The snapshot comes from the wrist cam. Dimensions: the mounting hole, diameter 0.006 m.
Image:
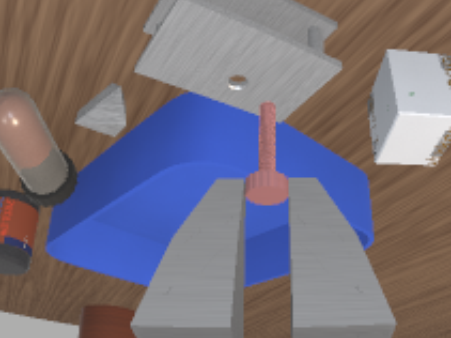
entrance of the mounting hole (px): [237, 82]
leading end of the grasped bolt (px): [267, 106]
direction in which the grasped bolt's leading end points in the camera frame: [0.00, -0.89, 0.46]
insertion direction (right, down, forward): [-0.01, -0.89, 0.46]
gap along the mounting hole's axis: 10.0 mm
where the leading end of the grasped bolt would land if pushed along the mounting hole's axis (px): [267, 80]

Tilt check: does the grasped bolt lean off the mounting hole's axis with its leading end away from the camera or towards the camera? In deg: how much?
0.1° towards
